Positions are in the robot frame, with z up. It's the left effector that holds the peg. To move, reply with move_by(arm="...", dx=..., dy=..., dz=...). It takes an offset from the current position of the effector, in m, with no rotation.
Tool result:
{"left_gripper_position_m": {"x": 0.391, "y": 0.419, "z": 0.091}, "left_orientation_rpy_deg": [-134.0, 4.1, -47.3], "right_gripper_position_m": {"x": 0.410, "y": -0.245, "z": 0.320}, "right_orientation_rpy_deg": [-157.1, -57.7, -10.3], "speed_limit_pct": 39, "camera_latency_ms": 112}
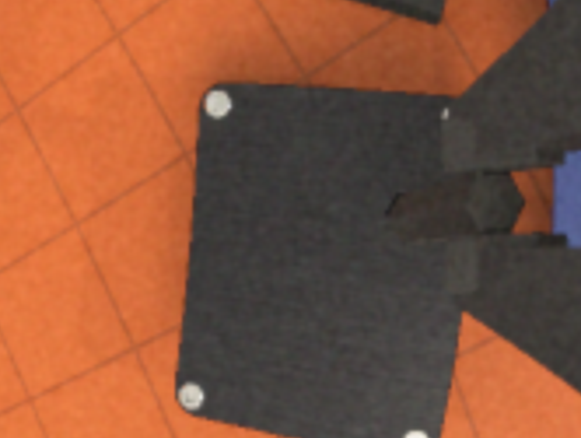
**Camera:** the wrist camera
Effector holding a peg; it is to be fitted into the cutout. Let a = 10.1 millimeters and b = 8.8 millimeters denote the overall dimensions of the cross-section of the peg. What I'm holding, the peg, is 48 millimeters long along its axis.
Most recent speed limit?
39%
